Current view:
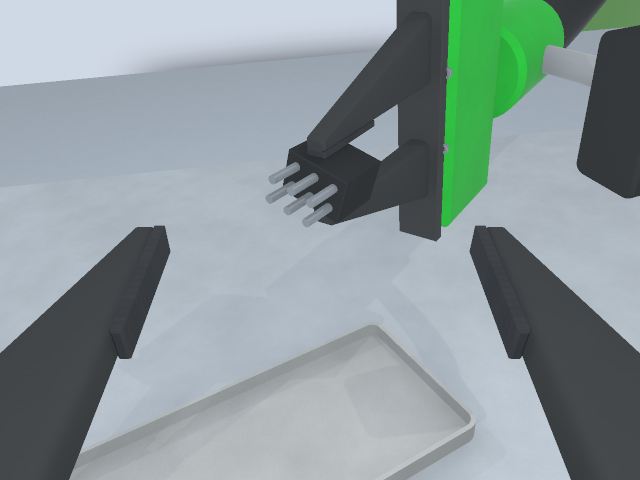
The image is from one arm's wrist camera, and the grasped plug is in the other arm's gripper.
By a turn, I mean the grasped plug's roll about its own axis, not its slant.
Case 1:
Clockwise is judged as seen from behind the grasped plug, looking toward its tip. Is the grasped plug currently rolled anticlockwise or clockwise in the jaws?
anticlockwise

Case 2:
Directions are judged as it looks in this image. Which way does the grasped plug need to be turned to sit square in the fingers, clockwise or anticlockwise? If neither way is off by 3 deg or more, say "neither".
anticlockwise

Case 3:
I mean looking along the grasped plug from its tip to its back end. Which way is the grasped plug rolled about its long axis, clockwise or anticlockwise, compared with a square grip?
clockwise

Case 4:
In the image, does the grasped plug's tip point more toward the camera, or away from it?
toward
